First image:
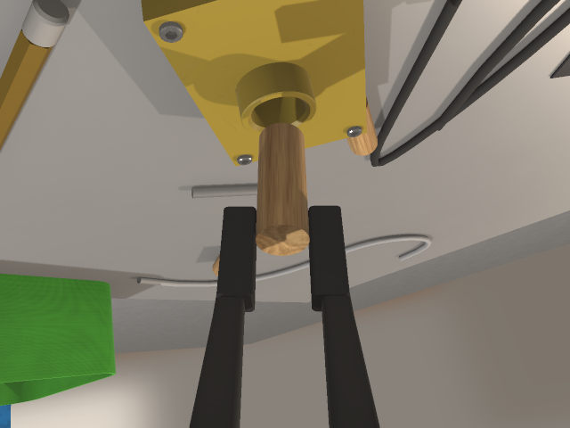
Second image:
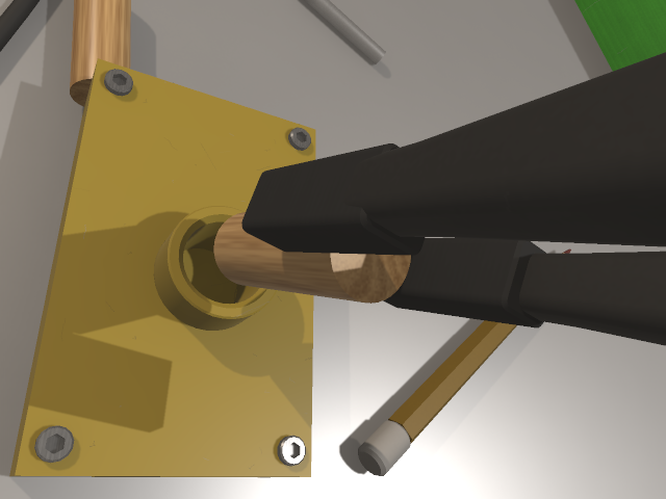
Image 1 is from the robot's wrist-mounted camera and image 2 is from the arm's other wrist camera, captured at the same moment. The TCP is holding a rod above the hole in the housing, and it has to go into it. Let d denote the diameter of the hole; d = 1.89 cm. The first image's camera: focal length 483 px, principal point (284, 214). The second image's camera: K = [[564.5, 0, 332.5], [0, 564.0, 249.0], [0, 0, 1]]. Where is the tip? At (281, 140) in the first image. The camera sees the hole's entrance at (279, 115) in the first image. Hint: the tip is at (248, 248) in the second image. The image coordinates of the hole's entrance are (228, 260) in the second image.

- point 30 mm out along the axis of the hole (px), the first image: (296, 195)
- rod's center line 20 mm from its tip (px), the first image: (282, 185)
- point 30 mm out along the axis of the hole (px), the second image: (287, 206)
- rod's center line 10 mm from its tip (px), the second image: (271, 249)
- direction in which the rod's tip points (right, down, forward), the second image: [-0.57, -0.01, 0.82]
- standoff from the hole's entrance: 9.6 mm
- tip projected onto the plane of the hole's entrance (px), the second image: (231, 263)
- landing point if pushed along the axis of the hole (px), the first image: (276, 115)
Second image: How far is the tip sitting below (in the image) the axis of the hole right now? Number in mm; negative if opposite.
0.6
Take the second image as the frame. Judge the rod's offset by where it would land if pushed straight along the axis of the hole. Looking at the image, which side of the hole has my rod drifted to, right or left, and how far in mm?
Right, 0.9 mm
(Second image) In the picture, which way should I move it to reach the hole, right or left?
left
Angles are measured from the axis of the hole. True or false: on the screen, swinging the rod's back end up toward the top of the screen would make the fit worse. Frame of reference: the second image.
False
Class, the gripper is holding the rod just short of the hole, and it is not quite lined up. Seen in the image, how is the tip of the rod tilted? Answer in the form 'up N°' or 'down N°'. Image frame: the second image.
up 19°
